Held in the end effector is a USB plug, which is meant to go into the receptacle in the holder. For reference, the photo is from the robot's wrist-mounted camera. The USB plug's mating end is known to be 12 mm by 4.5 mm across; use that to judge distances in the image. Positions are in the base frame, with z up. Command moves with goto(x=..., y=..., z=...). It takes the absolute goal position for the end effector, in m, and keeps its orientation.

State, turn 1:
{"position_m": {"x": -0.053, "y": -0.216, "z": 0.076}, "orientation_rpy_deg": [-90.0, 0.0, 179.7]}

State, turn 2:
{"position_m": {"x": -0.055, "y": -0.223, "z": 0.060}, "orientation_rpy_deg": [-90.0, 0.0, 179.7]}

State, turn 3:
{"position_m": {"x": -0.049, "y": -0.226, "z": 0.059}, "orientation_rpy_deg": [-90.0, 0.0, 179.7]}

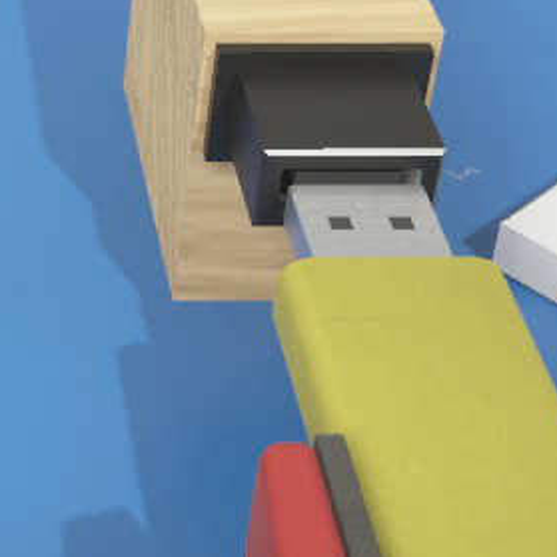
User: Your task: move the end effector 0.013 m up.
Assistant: goto(x=-0.049, y=-0.226, z=0.072)
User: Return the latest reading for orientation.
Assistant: [-90.0, 0.0, 179.7]
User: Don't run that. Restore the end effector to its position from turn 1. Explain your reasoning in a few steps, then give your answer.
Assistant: Now at {"x": -0.049, "y": -0.226, "z": 0.059}
Move by {"x": -0.004, "y": 0.010, "z": 0.017}
x: -0.049 - 0.004 = -0.053
y: -0.226 + 0.010 = -0.216
z: 0.059 + 0.017 = 0.076
=> goto(x=-0.053, y=-0.216, z=0.076)
